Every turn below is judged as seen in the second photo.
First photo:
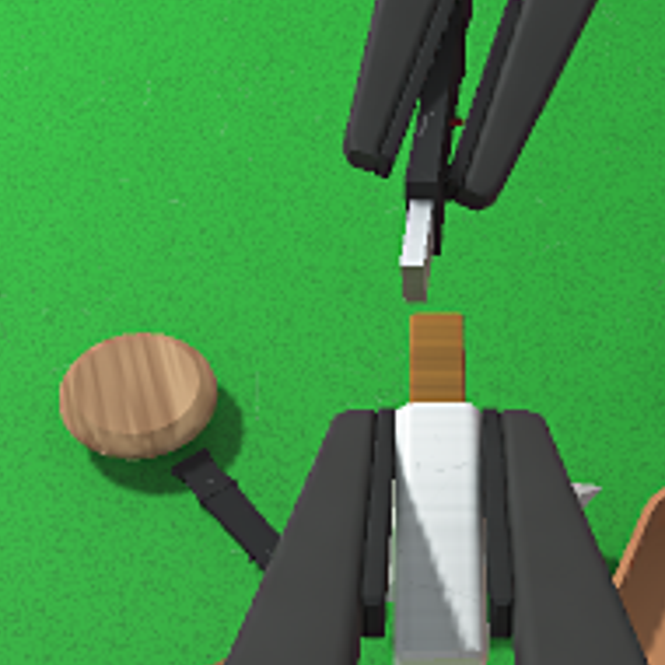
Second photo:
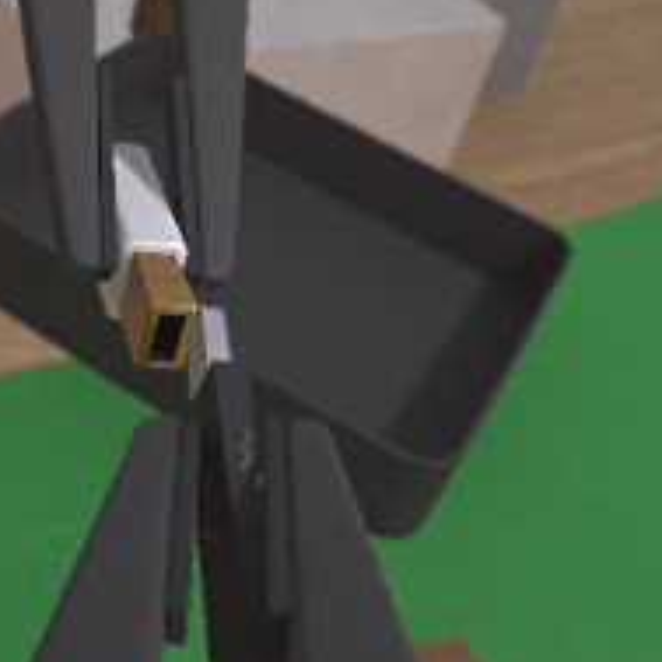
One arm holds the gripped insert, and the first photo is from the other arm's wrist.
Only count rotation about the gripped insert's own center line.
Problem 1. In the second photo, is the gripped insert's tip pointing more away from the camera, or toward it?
away
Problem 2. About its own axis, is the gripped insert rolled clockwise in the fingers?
yes
